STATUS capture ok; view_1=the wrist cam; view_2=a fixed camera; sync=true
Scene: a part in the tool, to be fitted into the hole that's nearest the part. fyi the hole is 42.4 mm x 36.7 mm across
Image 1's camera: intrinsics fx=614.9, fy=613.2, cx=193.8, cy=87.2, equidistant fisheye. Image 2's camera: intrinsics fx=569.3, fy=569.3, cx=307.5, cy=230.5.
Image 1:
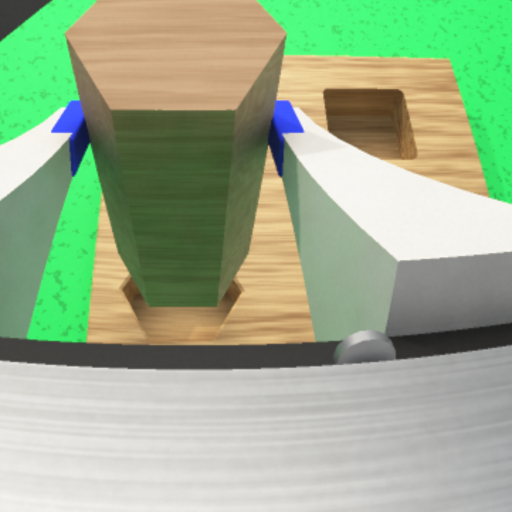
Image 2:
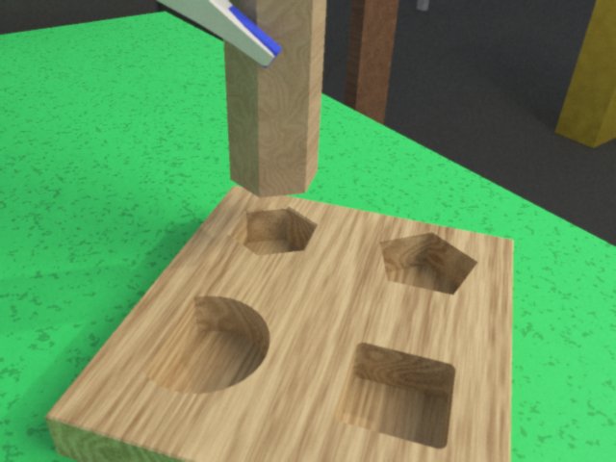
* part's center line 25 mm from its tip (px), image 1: x=181, y=217
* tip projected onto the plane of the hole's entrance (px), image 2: x=274, y=230
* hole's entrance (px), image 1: x=181, y=290
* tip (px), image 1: x=183, y=254
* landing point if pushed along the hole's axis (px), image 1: x=184, y=288
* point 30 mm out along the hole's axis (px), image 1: x=179, y=257
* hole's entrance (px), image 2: x=273, y=229
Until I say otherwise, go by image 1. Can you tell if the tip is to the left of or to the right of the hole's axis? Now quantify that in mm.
1 mm right
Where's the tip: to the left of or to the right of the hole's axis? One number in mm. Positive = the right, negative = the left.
1
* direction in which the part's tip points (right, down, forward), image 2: [-0.04, 0.81, 0.58]
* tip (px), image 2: x=274, y=175
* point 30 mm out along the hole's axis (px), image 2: x=273, y=175
